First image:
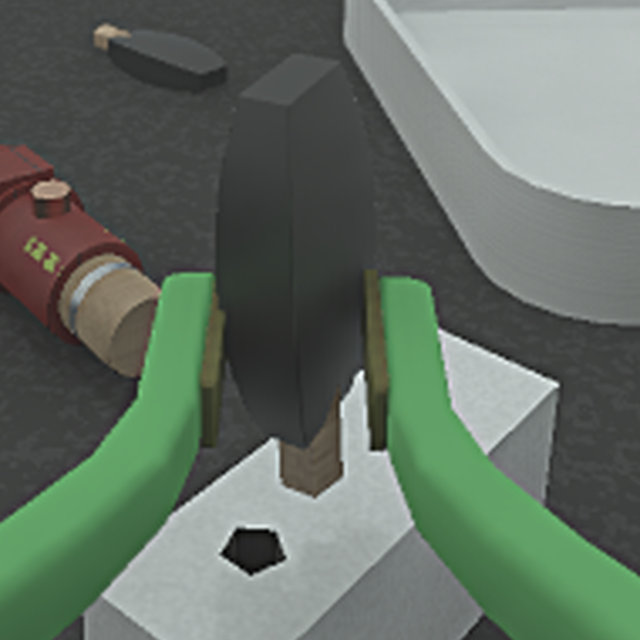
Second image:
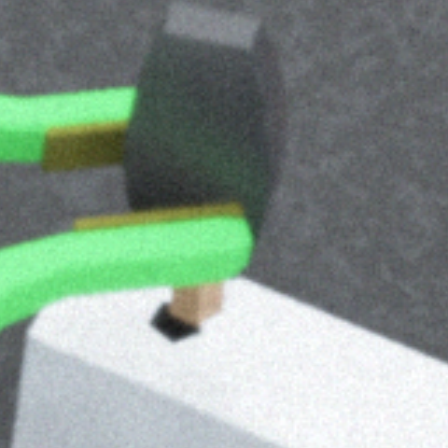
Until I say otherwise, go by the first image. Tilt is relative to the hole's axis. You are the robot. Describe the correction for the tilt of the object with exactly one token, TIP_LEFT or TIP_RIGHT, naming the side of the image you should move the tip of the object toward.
TIP_LEFT
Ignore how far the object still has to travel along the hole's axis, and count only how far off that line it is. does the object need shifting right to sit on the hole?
no
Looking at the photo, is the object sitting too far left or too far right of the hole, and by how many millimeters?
Too far right, 4.8 mm
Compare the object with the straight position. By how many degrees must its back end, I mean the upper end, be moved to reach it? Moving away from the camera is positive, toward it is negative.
+3.7°
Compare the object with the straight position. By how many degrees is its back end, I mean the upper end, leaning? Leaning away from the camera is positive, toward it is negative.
-3.7°
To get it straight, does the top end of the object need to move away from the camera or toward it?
Away
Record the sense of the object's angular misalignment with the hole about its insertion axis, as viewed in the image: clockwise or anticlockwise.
anticlockwise
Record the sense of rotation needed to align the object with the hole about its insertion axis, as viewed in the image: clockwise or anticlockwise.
clockwise
